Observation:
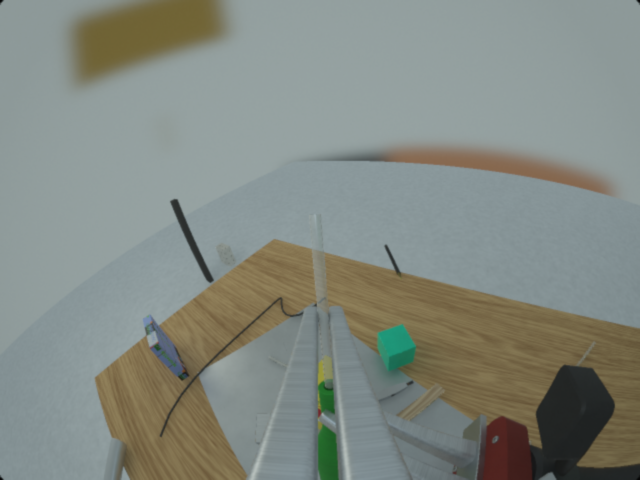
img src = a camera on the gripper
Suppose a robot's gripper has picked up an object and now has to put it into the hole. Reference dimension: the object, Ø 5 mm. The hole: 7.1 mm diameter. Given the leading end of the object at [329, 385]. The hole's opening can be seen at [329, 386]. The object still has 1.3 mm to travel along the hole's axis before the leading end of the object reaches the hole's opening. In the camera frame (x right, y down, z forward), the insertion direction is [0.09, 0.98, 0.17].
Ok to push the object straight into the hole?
Yes. It's lined up and straight, so guide it straight in.
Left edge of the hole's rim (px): [323, 386]
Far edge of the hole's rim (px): [329, 382]
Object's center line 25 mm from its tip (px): [326, 349]
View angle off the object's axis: 46°
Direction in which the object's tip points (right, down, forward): [0.08, 0.98, 0.18]
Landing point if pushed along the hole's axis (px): [329, 387]
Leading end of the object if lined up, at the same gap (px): [329, 384]
